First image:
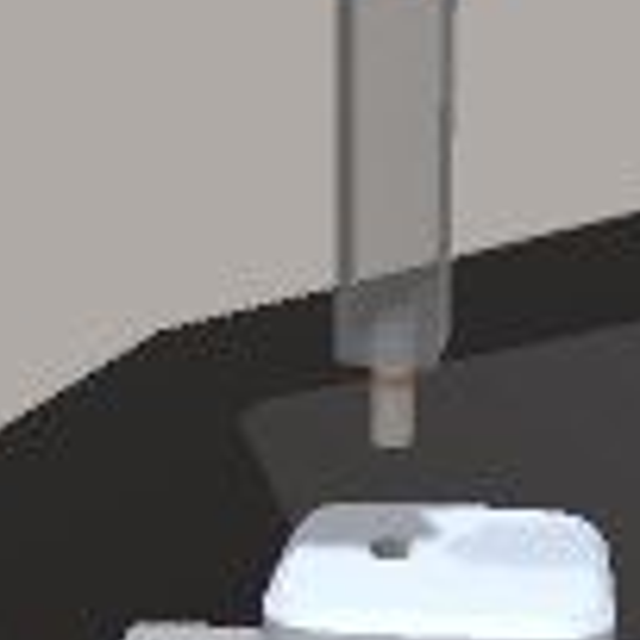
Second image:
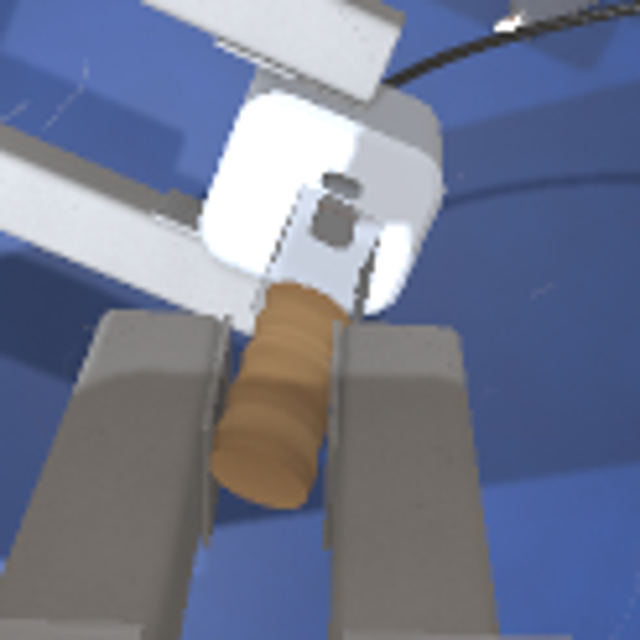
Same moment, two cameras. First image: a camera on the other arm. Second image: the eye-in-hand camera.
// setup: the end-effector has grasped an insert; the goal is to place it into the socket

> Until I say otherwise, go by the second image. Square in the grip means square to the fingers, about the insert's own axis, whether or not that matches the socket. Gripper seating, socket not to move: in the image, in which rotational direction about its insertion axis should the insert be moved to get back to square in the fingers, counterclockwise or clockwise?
Counterclockwise

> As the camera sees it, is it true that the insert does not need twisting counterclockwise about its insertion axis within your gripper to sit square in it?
No

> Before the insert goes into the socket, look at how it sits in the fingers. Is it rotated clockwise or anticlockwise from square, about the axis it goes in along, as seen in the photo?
It's rotated clockwise from square.

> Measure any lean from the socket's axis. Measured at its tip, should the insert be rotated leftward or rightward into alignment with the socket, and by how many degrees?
Leftward, 3°
